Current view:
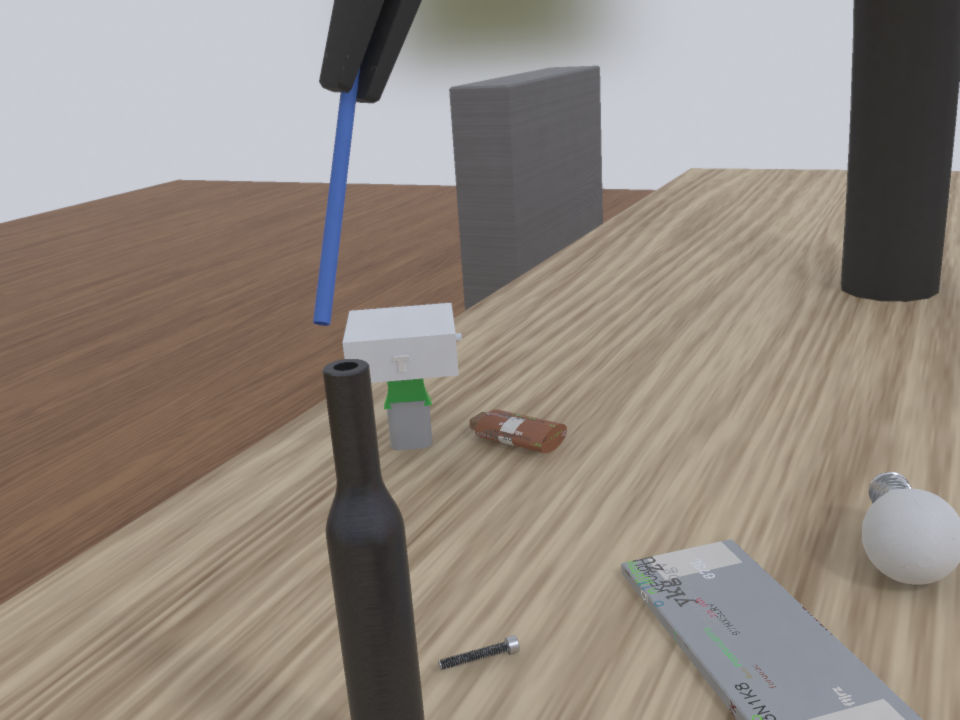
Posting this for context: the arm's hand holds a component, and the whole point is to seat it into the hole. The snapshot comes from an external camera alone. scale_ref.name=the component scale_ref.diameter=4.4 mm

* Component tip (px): (321, 323)
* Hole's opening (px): (345, 366)
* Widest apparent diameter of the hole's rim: 25 px
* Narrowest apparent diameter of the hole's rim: 8 px
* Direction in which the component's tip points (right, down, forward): [-0.08, 0.97, -0.21]
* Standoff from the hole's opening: 10.6 mm
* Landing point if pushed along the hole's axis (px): (326, 362)
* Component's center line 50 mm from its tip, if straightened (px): (296, 122)
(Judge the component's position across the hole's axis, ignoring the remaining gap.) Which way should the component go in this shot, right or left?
It should go right.
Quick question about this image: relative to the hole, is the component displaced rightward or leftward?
It's displaced leftward.
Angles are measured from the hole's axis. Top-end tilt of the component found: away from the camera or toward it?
The top end is tilted 31° away from the camera.
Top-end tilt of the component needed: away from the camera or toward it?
The top end needs tilting 31° toward the camera.
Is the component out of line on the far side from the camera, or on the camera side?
On the far side from the camera, 4.7 mm.
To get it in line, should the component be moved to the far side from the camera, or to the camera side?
To the camera side, 4.7 mm.
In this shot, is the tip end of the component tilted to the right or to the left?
It's tilted to the left.
